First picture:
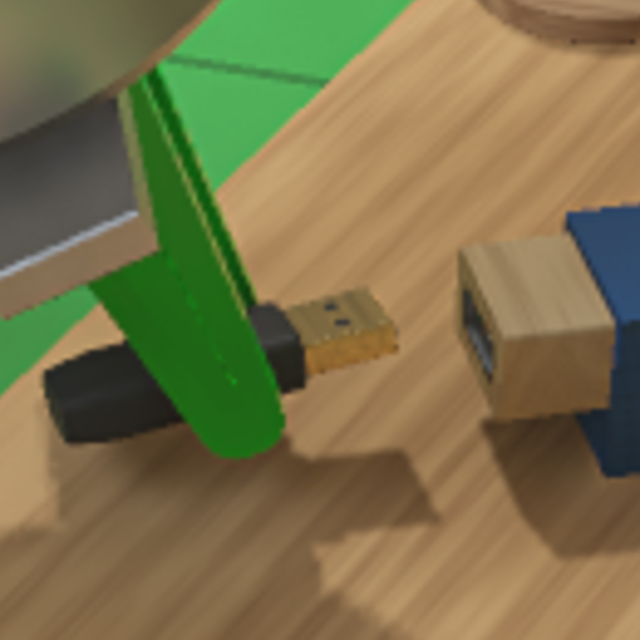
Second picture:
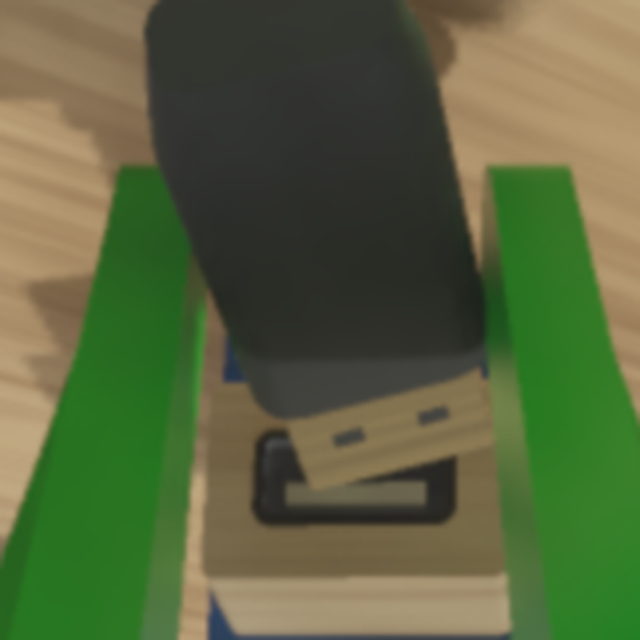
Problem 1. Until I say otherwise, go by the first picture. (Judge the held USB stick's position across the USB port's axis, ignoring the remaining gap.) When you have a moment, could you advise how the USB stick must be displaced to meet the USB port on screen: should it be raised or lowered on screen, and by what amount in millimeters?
Lowered, 3.3 mm
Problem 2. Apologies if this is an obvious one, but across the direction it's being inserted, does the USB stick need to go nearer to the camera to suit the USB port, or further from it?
nearer
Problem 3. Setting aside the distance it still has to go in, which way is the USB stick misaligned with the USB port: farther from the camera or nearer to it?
Farther
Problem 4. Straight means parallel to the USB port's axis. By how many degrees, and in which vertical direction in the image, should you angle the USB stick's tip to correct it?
8° down
